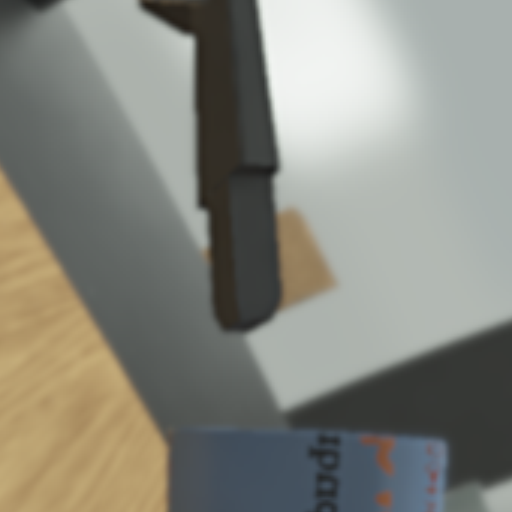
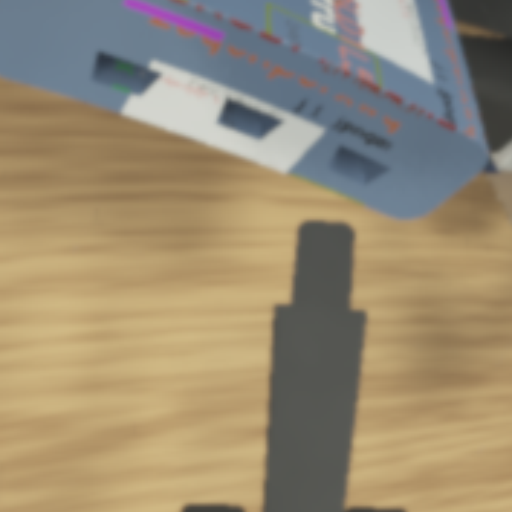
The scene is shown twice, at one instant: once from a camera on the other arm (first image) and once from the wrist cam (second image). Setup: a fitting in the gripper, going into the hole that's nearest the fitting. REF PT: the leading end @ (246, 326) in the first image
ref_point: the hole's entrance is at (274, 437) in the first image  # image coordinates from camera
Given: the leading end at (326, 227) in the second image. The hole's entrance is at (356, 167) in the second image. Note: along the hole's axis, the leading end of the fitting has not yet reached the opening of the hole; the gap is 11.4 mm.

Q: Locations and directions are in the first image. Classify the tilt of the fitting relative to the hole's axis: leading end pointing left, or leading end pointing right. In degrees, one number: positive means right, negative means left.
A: 6

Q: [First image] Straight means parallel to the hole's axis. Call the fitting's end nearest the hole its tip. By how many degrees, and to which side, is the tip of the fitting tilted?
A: 6° to the right
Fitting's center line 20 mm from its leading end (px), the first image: (234, 150)

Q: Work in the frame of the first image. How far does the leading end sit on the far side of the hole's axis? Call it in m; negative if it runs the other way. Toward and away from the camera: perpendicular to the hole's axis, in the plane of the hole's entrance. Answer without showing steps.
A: 0.0042

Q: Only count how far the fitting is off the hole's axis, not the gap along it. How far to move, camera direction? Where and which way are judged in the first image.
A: 4.2 mm toward the camera.

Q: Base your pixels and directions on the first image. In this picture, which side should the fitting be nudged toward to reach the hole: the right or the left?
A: It should be nudged toward the right.

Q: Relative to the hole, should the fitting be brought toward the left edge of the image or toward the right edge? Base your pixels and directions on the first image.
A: It should be brought toward the right edge.
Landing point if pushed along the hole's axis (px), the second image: (322, 172)
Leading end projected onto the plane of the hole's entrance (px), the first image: (241, 437)
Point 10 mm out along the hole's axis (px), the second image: (361, 214)
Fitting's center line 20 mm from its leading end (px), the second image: (317, 344)

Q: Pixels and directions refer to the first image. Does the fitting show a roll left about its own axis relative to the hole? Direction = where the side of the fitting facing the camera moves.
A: No

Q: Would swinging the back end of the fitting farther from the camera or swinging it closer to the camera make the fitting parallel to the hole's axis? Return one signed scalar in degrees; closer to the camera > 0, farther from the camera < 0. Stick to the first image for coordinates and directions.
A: 4
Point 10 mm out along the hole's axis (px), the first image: (279, 335)

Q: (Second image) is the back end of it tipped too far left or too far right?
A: left

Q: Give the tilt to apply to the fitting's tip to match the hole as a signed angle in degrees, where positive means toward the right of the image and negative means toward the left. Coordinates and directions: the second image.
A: -7°
